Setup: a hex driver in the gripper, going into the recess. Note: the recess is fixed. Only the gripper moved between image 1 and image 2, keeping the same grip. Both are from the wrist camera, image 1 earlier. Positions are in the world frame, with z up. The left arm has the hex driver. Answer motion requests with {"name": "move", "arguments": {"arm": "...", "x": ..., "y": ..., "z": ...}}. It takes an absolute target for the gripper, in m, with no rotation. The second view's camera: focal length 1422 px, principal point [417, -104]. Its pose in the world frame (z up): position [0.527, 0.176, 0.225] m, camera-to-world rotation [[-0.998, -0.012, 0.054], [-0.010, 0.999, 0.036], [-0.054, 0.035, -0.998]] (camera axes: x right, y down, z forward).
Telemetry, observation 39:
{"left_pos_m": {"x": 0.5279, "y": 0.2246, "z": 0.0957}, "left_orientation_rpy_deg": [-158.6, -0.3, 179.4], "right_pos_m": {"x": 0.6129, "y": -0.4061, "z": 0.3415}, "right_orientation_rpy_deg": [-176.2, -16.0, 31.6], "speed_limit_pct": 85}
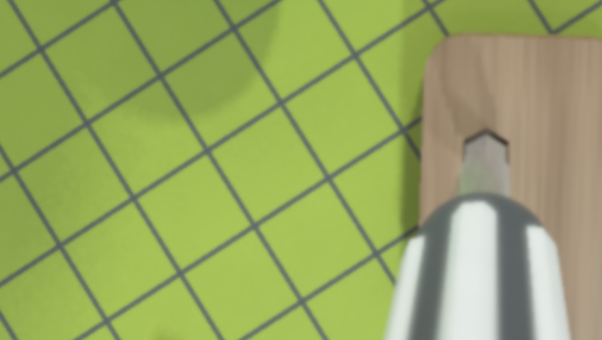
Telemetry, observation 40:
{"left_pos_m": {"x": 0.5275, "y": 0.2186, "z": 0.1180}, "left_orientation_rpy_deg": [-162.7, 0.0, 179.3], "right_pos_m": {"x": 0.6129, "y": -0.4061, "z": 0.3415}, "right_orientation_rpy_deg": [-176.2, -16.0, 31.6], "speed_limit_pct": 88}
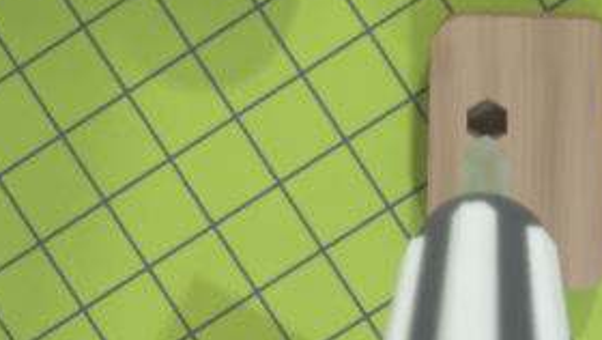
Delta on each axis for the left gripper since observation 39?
{"x": -0.0004, "y": -0.0060, "z": 0.0223}
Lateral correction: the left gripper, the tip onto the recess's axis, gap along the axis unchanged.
{"name": "move", "arguments": {"arm": "left", "x": 0.5275, "y": 0.2186, "z": 0.1180}}
